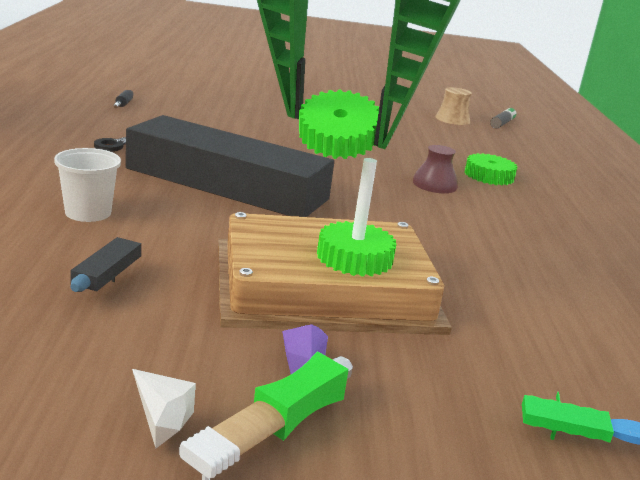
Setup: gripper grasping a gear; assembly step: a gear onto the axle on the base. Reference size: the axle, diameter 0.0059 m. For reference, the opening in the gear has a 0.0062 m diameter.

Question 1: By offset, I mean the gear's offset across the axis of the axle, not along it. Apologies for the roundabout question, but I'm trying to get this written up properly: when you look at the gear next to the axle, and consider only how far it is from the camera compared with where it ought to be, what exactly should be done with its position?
Move it closer to the camera
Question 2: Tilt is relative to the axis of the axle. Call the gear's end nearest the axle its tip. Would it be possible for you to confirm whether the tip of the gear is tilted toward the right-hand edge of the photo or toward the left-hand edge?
It is tilted toward the right-hand edge.
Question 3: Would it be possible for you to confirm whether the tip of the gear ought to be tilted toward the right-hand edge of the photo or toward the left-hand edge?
It ought to be tilted toward the left-hand edge.
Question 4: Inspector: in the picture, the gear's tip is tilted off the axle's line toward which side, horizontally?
Right
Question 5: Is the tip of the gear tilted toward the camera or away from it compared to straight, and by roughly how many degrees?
Away from the camera, 21°
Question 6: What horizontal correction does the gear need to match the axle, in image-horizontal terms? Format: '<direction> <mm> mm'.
right 15.4 mm
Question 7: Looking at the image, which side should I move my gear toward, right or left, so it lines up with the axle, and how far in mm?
Right, 15.4 mm
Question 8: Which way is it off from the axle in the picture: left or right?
Left
